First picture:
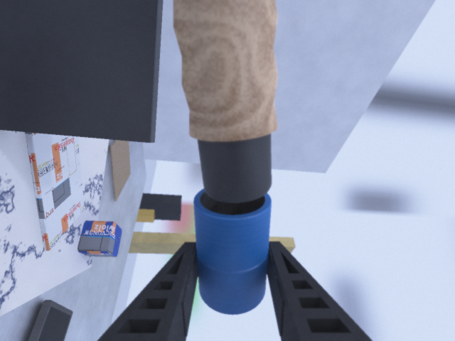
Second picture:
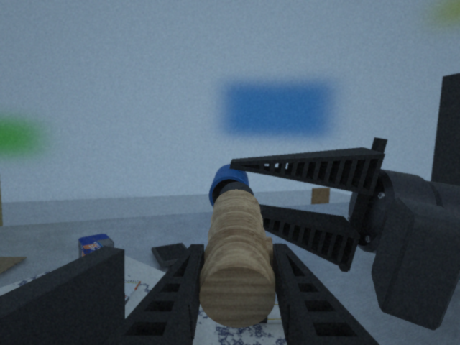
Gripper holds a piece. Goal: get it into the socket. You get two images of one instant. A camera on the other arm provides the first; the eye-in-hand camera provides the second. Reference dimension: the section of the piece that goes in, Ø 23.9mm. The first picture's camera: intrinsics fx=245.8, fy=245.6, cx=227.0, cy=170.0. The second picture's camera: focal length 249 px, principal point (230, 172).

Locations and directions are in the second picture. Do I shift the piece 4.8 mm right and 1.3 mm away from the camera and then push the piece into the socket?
Not yet. That move goes the wrong way. Tilt the piece's tail end 5° towards the camera, pivoting on its tip. Shift the piece 4.8 mm left and 1.3 mm away from the camera. Then slide it straight in.
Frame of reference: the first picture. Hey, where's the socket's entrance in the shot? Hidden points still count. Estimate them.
(232, 197)
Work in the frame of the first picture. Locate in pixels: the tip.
(237, 186)
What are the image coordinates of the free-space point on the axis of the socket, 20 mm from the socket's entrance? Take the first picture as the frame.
(232, 147)
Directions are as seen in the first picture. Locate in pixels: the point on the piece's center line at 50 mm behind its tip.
(225, 24)
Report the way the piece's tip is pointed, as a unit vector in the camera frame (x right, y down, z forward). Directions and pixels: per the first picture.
[0.08, 0.92, 0.38]
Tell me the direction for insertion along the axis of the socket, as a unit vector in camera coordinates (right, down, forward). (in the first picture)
[0.00, 0.93, 0.37]
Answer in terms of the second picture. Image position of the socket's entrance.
(229, 196)
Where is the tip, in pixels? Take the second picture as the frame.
(236, 197)
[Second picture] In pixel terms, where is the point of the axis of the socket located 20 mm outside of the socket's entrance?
(228, 206)
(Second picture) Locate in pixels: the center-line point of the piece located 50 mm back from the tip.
(236, 238)
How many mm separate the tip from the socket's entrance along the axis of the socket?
6.9 mm
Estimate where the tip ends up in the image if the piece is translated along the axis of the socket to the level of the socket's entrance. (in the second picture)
(236, 194)
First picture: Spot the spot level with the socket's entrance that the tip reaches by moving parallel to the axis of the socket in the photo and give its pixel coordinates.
(237, 203)
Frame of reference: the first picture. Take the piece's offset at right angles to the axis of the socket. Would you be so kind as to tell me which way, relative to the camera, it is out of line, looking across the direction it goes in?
Toward the camera
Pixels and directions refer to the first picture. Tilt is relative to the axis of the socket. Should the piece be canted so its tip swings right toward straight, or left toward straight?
Left
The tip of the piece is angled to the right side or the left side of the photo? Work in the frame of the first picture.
It is angled to the right side.
